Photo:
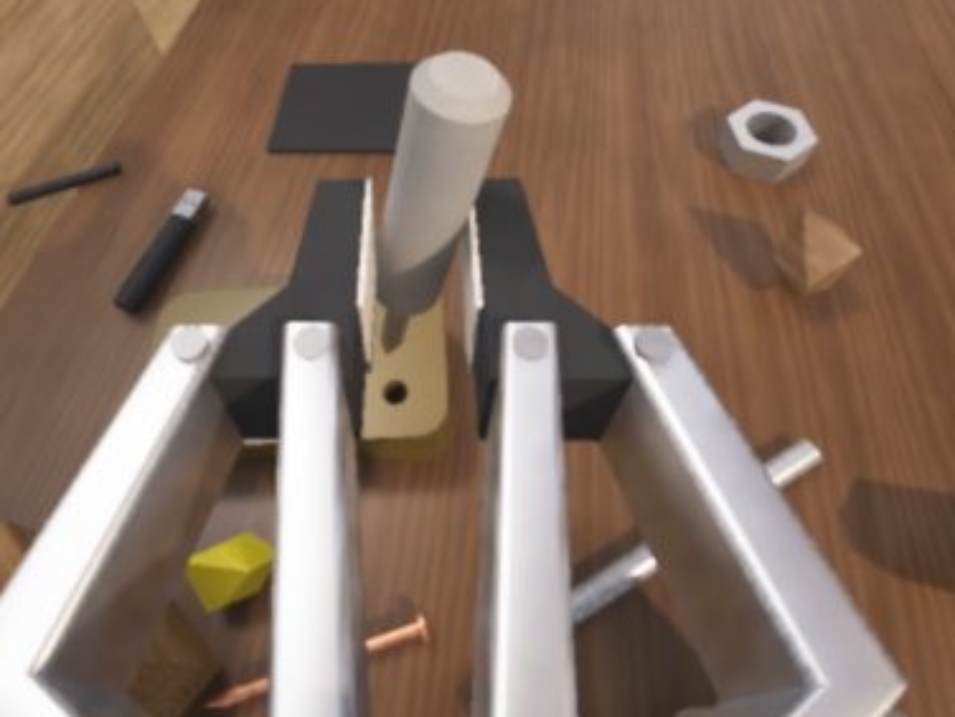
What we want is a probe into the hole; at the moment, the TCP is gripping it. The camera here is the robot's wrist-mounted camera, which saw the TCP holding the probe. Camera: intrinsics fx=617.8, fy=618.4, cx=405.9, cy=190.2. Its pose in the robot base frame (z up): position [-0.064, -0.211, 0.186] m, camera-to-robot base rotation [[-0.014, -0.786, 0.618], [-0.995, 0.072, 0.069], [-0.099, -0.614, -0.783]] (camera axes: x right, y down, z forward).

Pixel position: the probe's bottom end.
(387, 353)
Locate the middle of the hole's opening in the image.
(395, 392)
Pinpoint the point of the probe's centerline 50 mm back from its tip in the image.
(425, 214)
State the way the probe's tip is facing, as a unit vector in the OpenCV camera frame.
[-0.15, 0.64, 0.75]
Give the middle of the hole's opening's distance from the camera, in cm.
17.4 cm
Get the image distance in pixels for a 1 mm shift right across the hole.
3.8
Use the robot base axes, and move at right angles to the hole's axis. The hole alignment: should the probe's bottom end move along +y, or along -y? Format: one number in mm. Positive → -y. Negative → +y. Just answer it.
-2.1
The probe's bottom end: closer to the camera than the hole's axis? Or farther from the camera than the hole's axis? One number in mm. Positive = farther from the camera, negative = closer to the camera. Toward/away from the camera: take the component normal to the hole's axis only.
-4.3
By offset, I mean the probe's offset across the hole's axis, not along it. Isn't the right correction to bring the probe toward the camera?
No
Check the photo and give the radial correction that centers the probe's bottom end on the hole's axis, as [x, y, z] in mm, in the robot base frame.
[3.9, 2.1, 0.0]
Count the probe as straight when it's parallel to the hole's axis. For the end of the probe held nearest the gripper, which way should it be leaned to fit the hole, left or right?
left
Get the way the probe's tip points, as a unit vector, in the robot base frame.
[-0.04, 0.25, -0.97]
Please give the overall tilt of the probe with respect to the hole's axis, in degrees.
14 degrees
